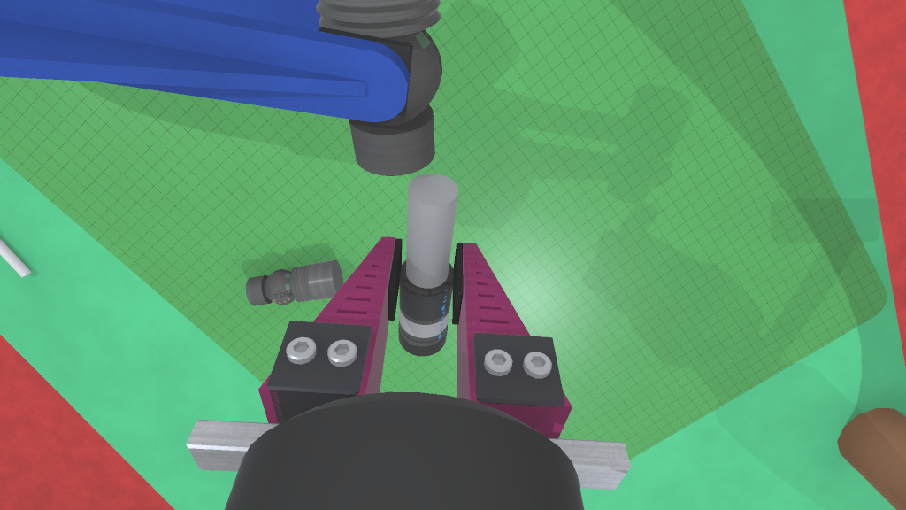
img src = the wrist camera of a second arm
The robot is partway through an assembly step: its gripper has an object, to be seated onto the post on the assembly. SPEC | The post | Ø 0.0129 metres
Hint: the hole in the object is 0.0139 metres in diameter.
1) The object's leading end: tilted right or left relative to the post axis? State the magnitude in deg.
right, 6°
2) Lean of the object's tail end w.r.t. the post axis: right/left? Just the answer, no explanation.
left
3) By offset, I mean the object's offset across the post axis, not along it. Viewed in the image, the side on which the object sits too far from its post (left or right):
Left
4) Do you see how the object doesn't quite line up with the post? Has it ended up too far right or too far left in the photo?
It's ended up too far left.
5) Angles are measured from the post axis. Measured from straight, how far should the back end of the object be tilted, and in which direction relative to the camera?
5°, toward the camera
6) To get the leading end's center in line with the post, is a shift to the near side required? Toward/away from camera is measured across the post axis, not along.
yes
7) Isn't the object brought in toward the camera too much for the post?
No
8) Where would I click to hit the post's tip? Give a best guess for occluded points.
(433, 189)
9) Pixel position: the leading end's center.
(395, 154)
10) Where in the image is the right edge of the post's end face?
(458, 190)
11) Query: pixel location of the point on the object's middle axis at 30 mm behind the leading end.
(382, 34)
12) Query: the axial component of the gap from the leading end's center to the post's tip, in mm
3.5 mm
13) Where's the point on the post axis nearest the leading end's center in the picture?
(433, 178)
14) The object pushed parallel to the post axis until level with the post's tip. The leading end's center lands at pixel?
(395, 165)
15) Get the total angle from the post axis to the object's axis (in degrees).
8°
